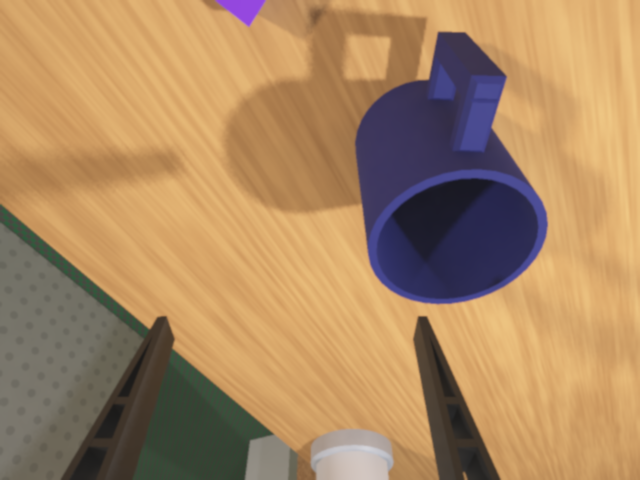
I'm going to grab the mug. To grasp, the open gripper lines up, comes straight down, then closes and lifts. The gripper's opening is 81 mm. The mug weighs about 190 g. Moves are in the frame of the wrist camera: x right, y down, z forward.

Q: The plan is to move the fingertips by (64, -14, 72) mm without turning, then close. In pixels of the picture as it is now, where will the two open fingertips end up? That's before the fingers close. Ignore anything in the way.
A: (349, 270) and (512, 269)

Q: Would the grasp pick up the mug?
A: No.

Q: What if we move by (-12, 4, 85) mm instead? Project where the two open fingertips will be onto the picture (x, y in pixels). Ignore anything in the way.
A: (204, 302) and (356, 302)

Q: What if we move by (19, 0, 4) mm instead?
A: (231, 325) and (468, 325)
